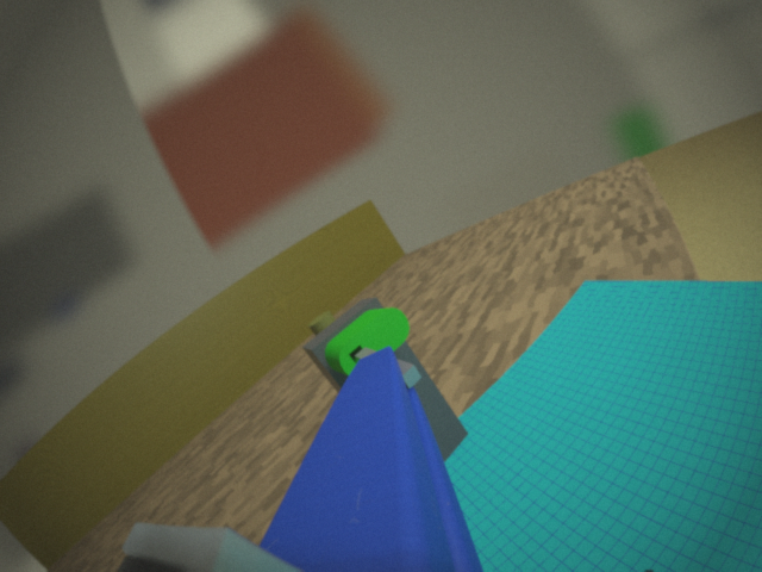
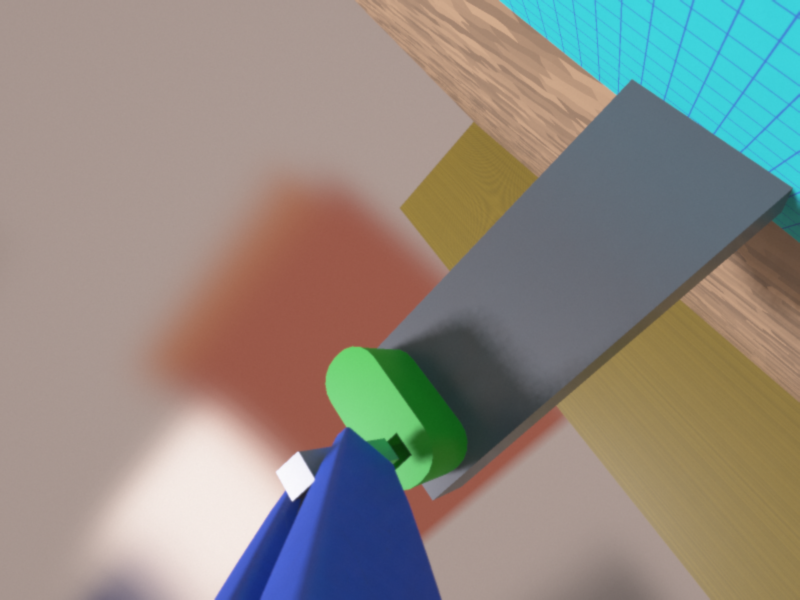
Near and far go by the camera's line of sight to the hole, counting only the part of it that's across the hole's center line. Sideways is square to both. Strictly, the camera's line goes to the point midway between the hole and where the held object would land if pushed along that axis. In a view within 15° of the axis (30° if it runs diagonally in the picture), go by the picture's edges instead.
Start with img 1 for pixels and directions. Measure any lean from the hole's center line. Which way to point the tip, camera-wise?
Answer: Away from the camera.
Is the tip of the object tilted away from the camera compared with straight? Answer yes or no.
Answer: no
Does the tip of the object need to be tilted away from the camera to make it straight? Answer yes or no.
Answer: yes
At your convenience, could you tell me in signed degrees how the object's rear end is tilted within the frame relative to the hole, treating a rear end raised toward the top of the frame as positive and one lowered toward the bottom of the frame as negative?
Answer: -6°
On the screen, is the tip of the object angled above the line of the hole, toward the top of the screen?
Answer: Yes
